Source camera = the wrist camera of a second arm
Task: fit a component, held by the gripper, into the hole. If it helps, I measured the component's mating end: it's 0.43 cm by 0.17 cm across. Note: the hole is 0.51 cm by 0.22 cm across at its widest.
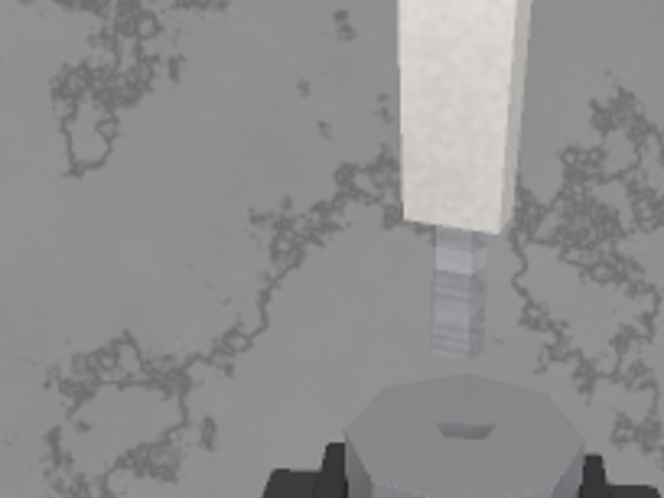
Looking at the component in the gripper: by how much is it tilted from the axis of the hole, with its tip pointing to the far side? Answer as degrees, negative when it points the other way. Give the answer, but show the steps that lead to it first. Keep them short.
If it were straight, the component would be seen about 60° from end-on
It's seen about 60° from end-on
Its tail end leans 60 - 60 = 0°
=> 0
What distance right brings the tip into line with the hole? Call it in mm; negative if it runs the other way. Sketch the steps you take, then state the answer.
Tip at [453, 354], hole at [465, 431]
Gap along the axis ≈ 7.9 mm
Pushed straight in, it lands at [450, 439]
Its miss has a component of 14.0 px left
Scale that way ≈ 12.46 px/mm
Offset = 14.0 / 12.46 = 1.1 mm
=> +1.1
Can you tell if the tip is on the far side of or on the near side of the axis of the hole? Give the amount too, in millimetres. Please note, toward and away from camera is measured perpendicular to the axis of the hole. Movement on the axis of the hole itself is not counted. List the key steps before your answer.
Tip at [453, 354], hole at [465, 431]
Gap along the axis ≈ 7.9 mm
Pushed straight in, it lands at [450, 439]
Its miss has a component of 8.5 px to the near side
Scale that way ≈ 6.89 px/mm
Offset = 8.5 / 6.89 = 1.2 mm
=> 1.2 mm to the near side
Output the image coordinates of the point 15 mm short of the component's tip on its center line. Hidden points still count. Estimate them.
[459, 174]
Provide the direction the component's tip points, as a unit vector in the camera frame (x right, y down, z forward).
[0.01, 0.86, 0.52]
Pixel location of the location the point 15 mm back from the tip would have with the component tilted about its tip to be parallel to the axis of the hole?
[459, 174]
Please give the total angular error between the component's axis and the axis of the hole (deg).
0
